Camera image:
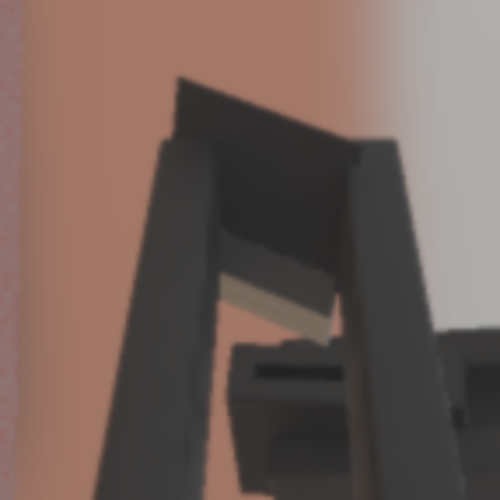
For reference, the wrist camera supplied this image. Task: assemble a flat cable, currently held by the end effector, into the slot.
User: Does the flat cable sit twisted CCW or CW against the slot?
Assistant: It sits twisted 23.8° CW.
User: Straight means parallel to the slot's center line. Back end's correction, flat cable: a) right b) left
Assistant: b
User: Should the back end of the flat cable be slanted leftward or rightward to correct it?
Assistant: It should be slanted leftward.
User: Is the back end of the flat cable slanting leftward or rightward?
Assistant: It slants rightward.
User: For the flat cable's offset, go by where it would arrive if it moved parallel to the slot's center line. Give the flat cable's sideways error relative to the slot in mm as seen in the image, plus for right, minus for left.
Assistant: -12 mm
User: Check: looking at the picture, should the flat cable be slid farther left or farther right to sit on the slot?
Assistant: Farther right
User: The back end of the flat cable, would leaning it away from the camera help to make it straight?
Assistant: No
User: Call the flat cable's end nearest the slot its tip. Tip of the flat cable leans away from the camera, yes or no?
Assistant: No
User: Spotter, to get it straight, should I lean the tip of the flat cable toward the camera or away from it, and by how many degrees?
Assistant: Away from the camera, 13.4°
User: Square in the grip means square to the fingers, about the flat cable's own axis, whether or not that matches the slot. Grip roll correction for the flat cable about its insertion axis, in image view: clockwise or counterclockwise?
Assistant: counterclockwise
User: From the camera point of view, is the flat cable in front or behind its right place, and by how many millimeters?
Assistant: In front, 4 mm
